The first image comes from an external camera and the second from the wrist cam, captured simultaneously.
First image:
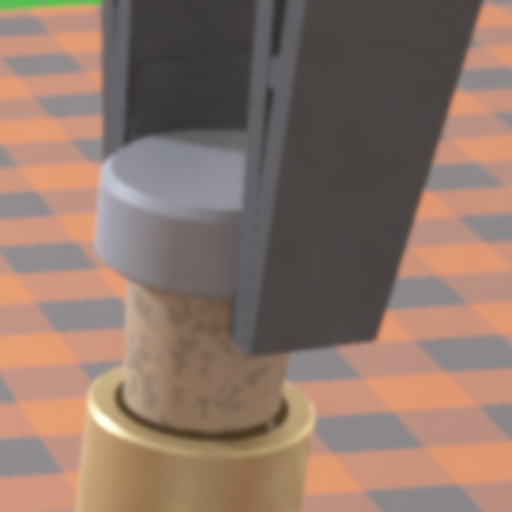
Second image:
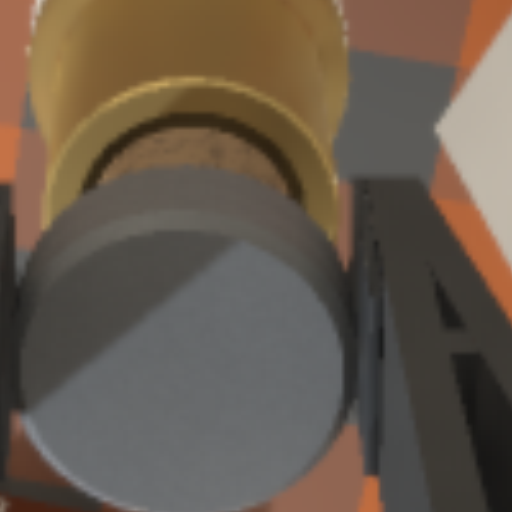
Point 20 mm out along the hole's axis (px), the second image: (194, 334)
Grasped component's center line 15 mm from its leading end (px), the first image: (215, 264)
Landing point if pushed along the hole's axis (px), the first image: (201, 402)
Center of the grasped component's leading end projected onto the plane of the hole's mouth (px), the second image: (191, 219)
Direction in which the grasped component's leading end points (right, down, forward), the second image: [0.04, -0.50, 0.87]
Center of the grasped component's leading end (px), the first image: (201, 398)
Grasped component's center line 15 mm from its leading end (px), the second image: (186, 309)
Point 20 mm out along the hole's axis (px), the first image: (225, 225)
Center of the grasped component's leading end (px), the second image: (191, 221)
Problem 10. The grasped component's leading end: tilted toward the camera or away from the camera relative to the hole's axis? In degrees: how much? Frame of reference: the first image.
1 deg toward
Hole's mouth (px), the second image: (191, 219)
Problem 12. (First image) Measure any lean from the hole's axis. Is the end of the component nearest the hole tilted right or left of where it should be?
right
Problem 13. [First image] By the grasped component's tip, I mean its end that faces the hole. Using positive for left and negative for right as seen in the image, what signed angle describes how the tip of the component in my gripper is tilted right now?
-2°
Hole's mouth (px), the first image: (201, 402)
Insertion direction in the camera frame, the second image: [0.00, -0.49, 0.87]
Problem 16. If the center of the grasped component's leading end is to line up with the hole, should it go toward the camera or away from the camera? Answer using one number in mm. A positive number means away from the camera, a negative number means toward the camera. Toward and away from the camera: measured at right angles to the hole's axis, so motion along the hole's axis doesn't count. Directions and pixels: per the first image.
0.0
